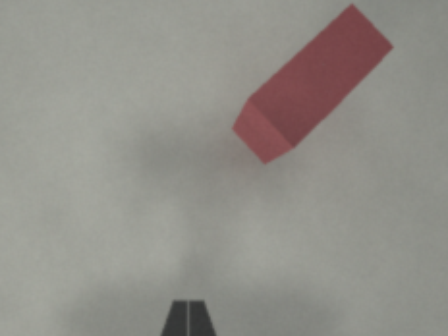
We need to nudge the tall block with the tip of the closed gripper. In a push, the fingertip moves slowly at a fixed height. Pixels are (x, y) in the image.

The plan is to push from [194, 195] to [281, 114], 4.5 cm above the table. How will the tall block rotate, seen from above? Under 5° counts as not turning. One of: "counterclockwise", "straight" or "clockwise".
straight
